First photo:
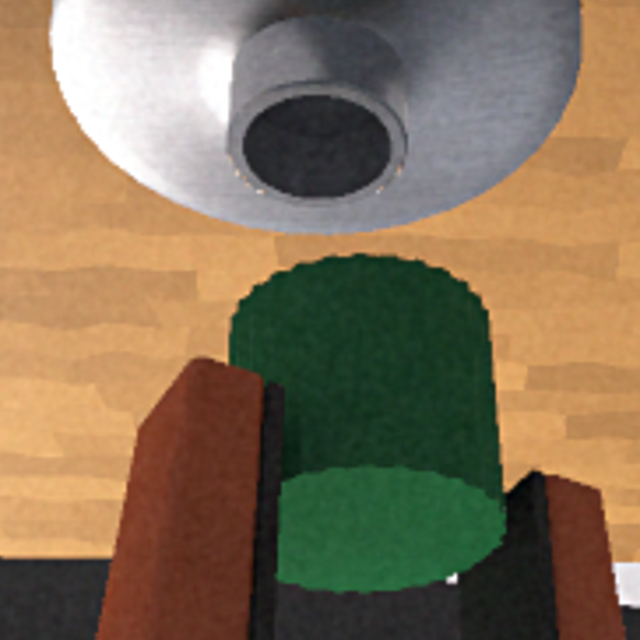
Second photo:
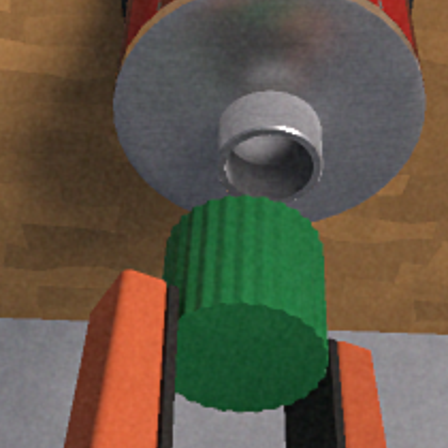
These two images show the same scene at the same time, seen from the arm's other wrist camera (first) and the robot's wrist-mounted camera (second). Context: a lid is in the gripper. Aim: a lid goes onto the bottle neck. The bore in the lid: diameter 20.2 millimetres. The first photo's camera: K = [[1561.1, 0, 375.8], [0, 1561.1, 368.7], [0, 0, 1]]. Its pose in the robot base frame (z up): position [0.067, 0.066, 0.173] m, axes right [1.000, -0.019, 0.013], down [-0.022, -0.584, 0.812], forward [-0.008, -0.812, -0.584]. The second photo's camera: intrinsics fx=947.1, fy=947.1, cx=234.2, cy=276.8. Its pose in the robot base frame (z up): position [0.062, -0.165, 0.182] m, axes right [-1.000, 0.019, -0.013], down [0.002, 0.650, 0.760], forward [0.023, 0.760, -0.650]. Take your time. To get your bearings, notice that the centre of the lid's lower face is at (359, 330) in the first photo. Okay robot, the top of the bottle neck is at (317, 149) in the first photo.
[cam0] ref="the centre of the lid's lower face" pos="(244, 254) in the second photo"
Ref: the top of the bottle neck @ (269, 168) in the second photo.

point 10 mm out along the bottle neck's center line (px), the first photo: (316, 222)
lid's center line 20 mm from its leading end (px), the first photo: (365, 517)
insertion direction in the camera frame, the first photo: [-0.01, -0.81, 0.58]
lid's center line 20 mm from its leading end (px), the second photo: (241, 352)
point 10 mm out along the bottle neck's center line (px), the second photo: (270, 209)
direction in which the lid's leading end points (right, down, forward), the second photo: [0.03, -0.72, 0.69]
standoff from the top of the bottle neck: 22 mm
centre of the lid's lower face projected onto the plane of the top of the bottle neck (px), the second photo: (245, 159)
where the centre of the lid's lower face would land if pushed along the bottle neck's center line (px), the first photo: (358, 162)

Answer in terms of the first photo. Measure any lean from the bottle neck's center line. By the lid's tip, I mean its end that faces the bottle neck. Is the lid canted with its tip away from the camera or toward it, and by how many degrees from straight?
Tip toward the camera, 3°

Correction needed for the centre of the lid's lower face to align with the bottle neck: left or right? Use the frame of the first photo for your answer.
left

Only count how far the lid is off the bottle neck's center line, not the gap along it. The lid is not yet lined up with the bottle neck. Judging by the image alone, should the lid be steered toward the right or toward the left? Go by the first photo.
Toward the left

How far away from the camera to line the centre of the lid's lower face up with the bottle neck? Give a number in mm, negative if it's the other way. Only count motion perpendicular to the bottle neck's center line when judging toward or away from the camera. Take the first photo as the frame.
-2

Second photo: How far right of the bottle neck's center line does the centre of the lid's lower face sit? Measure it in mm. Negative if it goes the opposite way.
-4

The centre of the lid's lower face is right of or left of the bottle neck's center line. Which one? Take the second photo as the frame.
left
